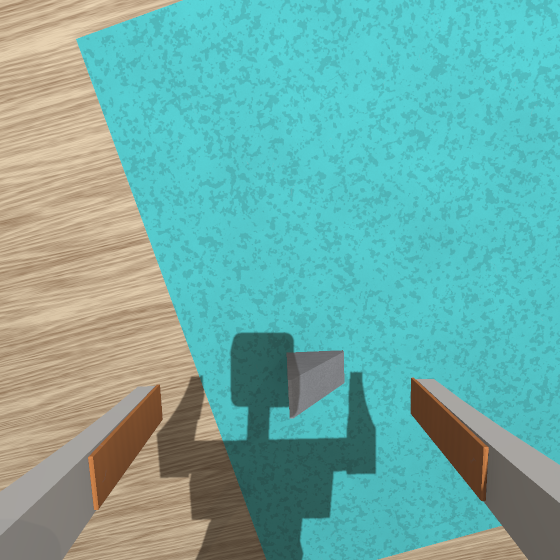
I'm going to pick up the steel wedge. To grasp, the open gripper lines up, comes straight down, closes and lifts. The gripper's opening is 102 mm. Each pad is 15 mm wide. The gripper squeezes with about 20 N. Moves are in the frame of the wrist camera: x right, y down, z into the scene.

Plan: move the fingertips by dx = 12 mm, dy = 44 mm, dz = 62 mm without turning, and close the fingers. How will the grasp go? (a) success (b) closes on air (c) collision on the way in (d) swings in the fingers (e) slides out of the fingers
b

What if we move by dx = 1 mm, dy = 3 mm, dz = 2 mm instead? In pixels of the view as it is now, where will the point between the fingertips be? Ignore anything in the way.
(287, 402)

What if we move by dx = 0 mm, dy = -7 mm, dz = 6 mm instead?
(285, 375)
